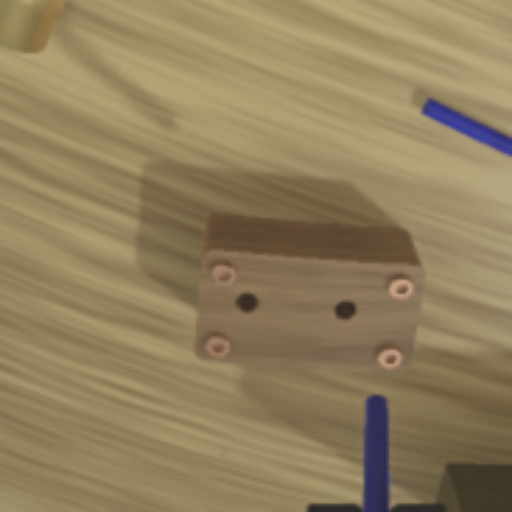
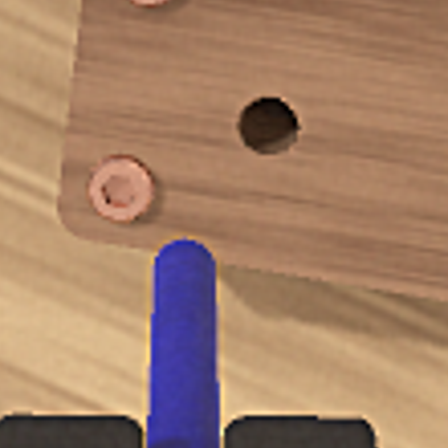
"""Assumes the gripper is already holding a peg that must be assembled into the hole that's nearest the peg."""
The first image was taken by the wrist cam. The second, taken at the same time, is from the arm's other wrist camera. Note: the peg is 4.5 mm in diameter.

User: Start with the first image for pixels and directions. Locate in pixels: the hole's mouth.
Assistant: [345, 310]

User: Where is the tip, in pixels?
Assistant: [376, 403]

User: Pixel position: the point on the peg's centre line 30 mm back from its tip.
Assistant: [376, 495]

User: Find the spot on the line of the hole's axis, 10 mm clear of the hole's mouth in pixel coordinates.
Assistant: [349, 331]

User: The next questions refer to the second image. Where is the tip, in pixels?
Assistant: [184, 268]

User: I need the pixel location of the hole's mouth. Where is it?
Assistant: [268, 127]

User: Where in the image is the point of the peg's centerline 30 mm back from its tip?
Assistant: [183, 441]

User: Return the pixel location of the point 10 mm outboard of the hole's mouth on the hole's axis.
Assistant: [257, 158]

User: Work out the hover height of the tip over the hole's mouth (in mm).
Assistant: 39.3 mm

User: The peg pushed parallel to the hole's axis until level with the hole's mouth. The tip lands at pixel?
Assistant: [242, 126]

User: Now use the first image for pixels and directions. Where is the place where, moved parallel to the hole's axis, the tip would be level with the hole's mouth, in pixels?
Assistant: [355, 309]

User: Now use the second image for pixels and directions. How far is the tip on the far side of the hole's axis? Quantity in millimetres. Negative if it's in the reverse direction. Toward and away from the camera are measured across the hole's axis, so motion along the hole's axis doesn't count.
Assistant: 0.8

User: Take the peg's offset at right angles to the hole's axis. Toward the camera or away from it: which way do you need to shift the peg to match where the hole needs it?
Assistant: Toward

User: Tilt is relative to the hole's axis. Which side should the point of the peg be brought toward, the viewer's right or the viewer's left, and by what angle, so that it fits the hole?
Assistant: The viewer's right, 7.4°

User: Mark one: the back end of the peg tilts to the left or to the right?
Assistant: right

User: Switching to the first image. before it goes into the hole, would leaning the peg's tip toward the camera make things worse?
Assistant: no
